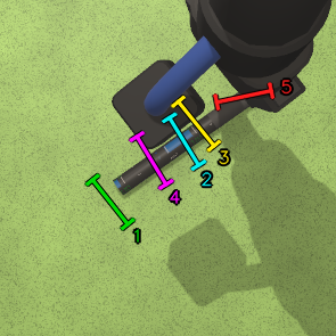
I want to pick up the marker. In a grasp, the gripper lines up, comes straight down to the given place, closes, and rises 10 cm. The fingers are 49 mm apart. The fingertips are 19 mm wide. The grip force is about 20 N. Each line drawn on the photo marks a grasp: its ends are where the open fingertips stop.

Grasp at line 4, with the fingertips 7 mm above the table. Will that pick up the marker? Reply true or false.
true
